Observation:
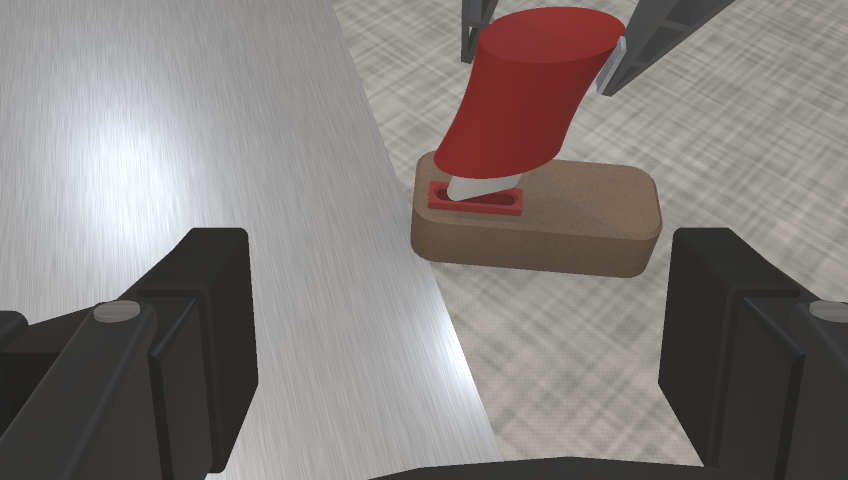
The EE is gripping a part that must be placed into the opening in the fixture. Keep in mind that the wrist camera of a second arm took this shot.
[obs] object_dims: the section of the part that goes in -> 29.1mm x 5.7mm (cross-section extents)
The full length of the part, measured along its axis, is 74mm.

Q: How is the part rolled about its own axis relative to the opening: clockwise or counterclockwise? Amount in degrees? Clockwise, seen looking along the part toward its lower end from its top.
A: 29.1° counterclockwise
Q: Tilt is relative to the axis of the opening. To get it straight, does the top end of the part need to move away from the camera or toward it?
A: Away
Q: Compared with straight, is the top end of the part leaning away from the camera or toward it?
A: Toward
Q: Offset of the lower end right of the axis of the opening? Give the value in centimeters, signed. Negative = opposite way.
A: 0.17
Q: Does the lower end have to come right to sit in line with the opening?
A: No
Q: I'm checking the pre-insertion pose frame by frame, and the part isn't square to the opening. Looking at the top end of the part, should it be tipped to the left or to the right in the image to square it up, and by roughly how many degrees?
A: To the left, about 10.9°
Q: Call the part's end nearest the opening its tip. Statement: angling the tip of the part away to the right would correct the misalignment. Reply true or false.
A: true
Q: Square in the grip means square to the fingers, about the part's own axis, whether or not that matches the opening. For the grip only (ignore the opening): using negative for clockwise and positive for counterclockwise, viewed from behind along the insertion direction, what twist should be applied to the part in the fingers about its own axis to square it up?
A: -29.1°
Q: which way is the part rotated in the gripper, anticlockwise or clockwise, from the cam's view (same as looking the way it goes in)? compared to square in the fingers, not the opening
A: anticlockwise
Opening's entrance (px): (475, 195)
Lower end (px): (481, 188)
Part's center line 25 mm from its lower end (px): (502, 143)
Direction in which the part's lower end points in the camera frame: [-0.23, 0.56, 0.80]
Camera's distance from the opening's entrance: 29.7 cm
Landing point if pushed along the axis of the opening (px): (480, 196)
